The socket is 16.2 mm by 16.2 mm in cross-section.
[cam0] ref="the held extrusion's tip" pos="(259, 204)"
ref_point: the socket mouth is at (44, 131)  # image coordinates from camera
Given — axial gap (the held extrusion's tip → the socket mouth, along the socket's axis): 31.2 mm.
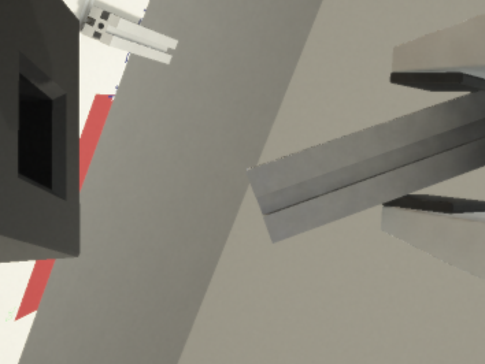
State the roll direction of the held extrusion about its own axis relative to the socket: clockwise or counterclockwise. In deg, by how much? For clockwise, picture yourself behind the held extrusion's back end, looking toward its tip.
15° counterclockwise
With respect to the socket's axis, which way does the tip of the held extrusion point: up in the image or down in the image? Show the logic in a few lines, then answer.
Tip at (259, 204)
30 mm back along its center line: (396, 156)
If it were straight, that would be at (405, 194)
The difference has a component of 39.0 px up in the image
At about 4.75 px/mm, that's 39.0 / 4.75 = 8.2 mm
Its back end leans asin(8.2 / 30) = 16° that way, so its tip points down in the image
Final answer: down
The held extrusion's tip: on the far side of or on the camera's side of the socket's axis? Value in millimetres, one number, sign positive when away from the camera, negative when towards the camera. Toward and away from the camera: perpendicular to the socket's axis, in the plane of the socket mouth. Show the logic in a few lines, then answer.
Tip at (259, 204), socket at (44, 131)
Gap along the axis ≈ 31.2 mm
Pushed straight in, it lands at (96, 215)
Its miss has a component of 44.2 px away from the camera
Scale that way ≈ 1.93 px/mm
Offset = 44.2 / 1.93 = 22.9 mm
Final answer: 22.9
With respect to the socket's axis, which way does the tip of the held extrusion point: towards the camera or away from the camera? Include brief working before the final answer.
If it were straight, the held extrusion would be seen about 85° from end-on
It's seen about 88° from end-on
Its back end leans 88 - 85 = 3° away from the camera, so its tip points towards the camera
Final answer: towards
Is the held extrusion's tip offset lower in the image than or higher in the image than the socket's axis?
lower
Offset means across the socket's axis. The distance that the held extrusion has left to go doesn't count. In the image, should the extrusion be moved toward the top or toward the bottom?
Top
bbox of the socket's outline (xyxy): [22, 65, 63, 189]
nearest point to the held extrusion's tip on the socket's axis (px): (241, 121)
